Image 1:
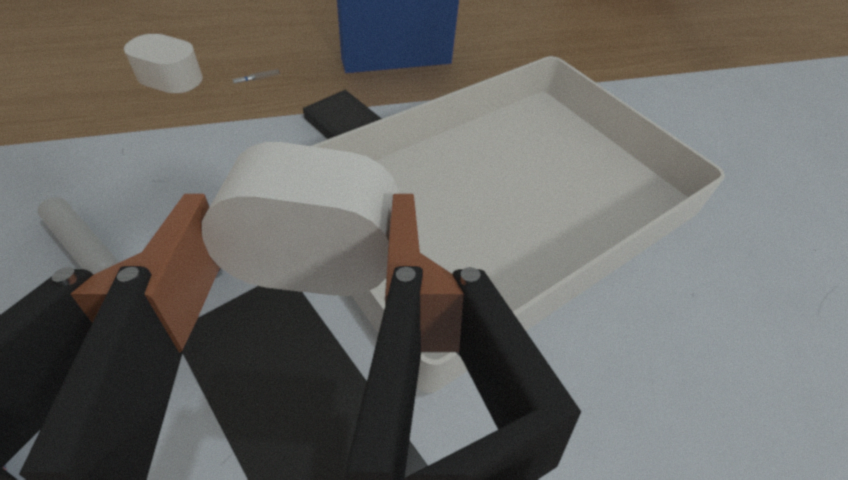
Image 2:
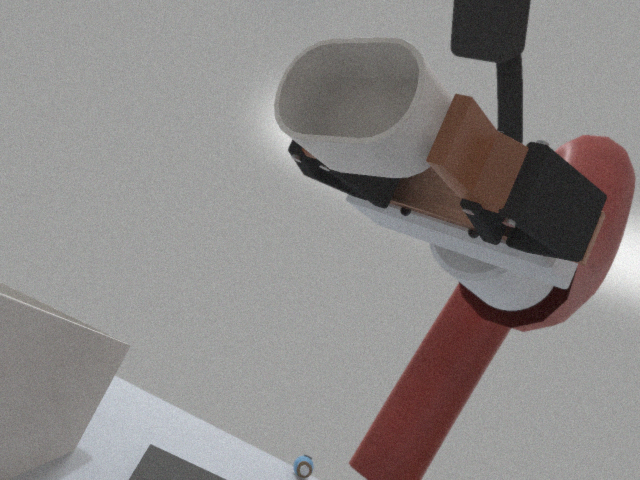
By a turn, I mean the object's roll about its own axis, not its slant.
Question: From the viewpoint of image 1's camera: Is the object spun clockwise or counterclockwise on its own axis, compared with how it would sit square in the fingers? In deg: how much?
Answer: Clockwise, 8.7°

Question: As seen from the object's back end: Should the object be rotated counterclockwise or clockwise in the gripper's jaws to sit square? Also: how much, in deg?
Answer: Counterclockwise, 8.7°

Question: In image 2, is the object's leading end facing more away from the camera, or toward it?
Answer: Toward
